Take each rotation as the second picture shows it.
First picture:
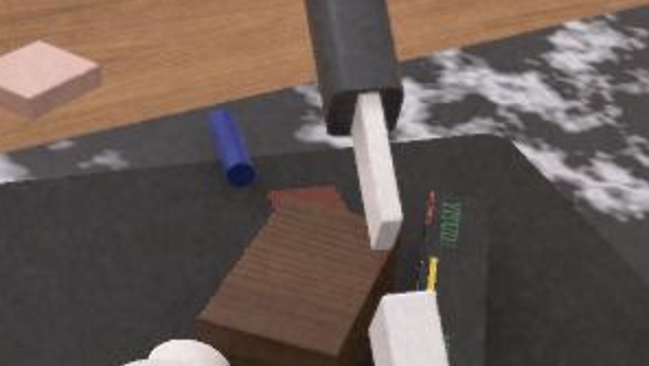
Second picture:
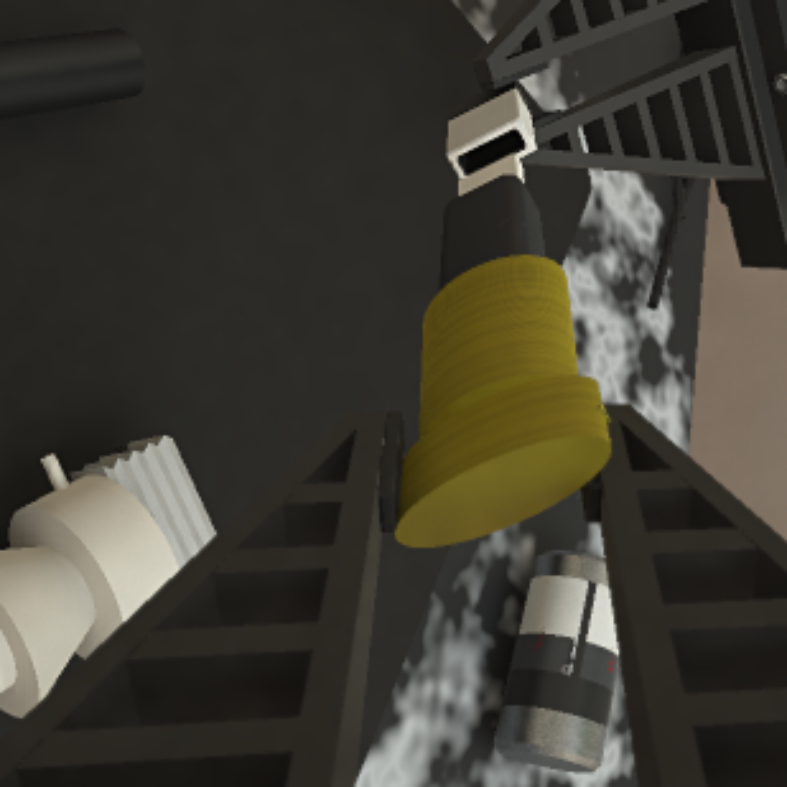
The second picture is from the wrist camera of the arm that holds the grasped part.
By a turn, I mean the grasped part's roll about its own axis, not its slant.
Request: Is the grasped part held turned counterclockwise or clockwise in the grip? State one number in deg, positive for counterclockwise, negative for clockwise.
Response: 27
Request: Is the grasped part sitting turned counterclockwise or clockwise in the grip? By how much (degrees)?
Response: Counterclockwise, 27°
